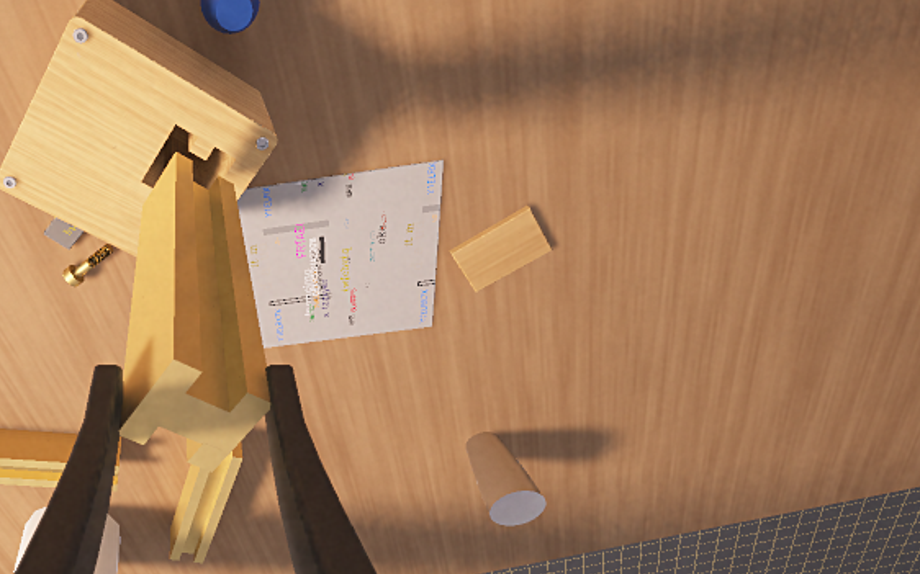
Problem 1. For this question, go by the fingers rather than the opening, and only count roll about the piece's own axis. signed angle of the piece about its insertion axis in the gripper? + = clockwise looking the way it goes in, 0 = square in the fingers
+31°
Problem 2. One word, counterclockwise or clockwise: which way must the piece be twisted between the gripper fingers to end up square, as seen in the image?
counterclockwise
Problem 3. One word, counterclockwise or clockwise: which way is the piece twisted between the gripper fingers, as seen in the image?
clockwise
